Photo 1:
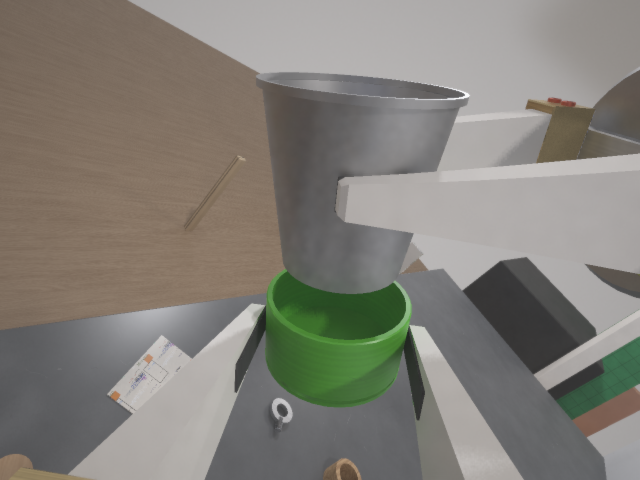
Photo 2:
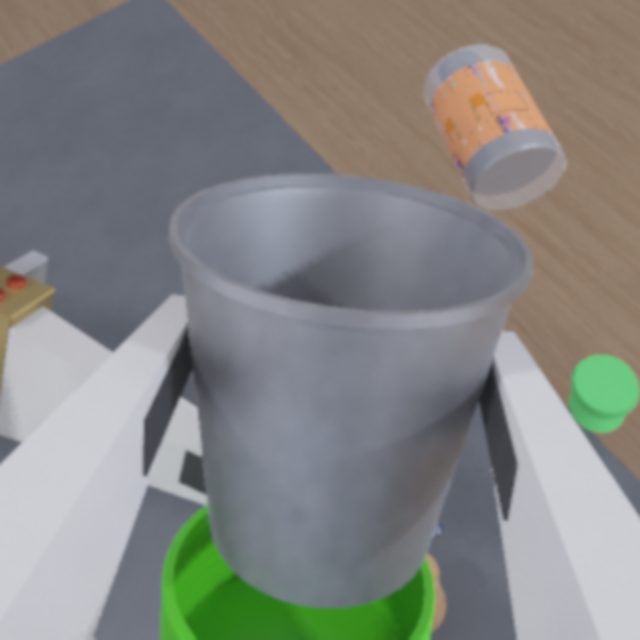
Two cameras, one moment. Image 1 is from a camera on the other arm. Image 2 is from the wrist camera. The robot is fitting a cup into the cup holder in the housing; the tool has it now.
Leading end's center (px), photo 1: x=341, y=260
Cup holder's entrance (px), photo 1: x=339, y=294
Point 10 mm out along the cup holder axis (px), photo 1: x=342, y=269
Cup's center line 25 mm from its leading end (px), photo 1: x=349, y=189
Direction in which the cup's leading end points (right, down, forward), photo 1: [-0.08, 0.89, 0.45]
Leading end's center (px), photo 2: x=319, y=517
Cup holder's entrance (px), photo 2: x=299, y=570
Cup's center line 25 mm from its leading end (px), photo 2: x=332, y=396
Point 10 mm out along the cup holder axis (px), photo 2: x=304, y=525
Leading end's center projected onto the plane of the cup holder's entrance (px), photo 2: x=314, y=571
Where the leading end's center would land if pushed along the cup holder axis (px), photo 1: x=337, y=290
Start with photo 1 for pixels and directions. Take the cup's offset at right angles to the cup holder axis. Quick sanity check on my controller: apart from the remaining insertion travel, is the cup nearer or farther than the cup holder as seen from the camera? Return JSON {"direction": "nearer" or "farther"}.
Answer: {"direction": "farther"}
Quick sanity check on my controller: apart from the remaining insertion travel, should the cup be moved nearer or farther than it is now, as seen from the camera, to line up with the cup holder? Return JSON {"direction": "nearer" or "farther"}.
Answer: {"direction": "nearer"}
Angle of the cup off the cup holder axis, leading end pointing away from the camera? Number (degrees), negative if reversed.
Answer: -0.2
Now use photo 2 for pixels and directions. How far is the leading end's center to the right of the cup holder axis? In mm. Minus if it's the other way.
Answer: 2.6
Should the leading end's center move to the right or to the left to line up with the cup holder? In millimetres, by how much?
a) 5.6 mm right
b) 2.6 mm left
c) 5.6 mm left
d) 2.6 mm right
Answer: b
